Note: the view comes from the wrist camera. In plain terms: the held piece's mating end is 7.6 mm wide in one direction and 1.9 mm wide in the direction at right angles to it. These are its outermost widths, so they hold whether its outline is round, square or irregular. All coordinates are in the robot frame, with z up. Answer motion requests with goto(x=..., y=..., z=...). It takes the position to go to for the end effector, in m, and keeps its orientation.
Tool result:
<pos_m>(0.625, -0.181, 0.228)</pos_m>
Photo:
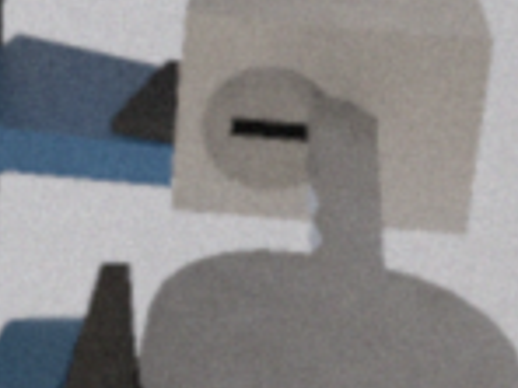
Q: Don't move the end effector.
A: goto(x=0.625, y=-0.181, z=0.228)
